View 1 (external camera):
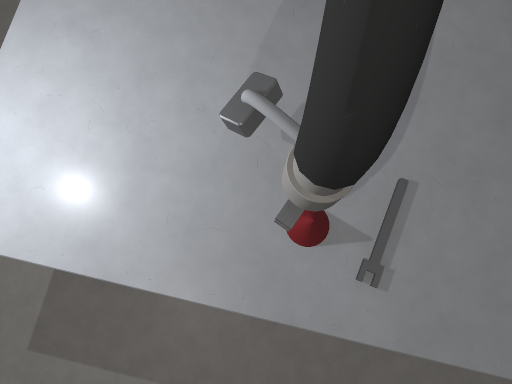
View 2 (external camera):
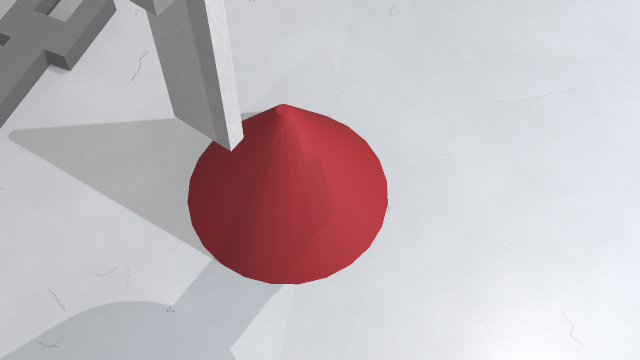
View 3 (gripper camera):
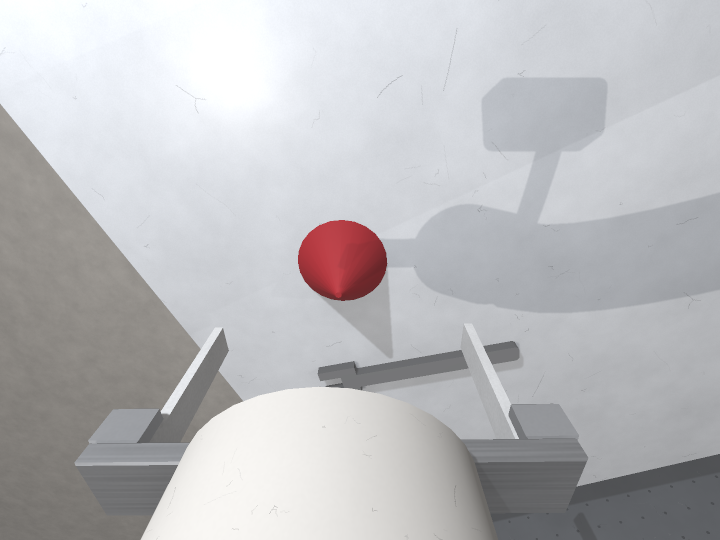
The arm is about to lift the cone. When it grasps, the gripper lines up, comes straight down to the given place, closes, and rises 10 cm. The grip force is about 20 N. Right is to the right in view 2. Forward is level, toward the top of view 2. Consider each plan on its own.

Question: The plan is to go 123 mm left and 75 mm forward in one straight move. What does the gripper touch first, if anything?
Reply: Nothing

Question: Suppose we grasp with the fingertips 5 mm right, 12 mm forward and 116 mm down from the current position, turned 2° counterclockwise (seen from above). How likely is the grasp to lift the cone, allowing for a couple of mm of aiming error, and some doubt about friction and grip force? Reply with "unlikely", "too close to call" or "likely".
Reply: unlikely
